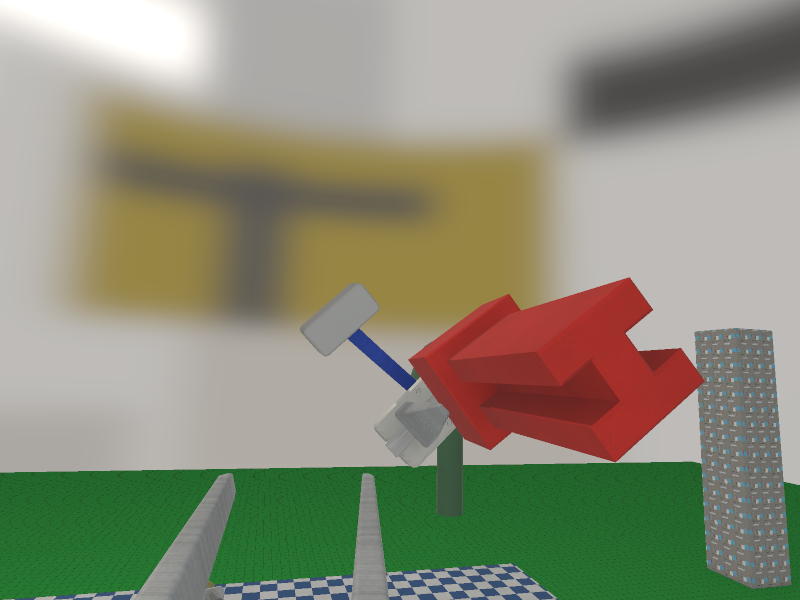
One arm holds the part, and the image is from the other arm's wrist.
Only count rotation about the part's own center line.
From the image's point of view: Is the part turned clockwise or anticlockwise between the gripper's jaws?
Clockwise
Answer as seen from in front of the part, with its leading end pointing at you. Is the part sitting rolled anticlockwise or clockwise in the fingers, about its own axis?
Clockwise
